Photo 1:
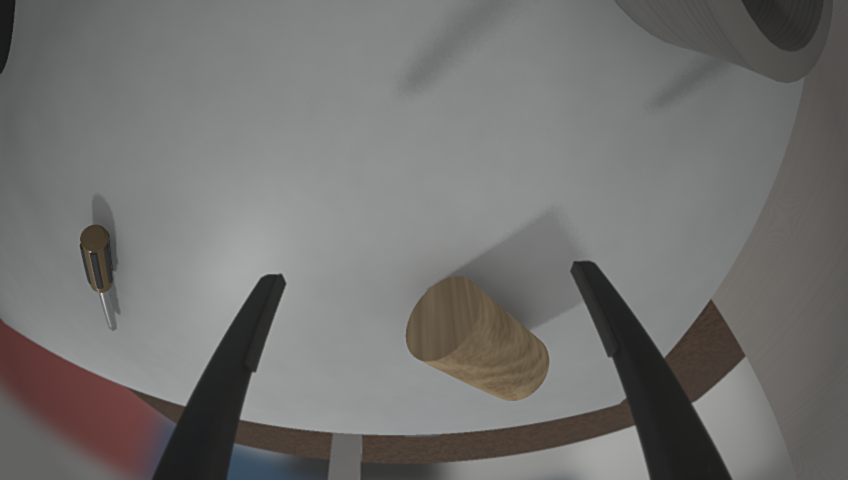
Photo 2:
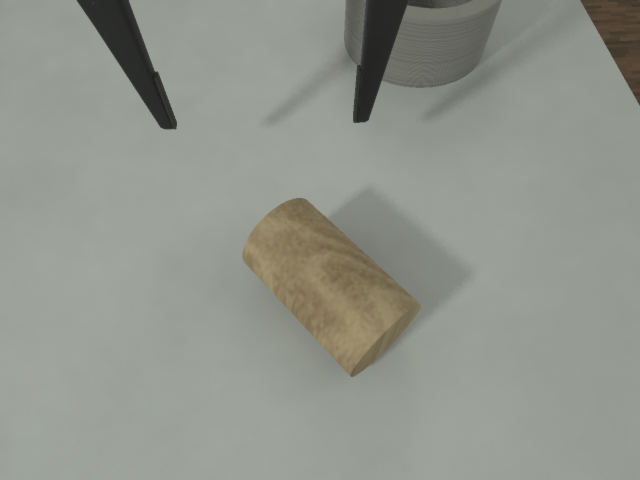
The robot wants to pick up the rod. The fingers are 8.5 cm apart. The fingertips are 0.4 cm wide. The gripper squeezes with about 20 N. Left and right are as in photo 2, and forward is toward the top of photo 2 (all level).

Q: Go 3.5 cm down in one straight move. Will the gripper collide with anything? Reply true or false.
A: false
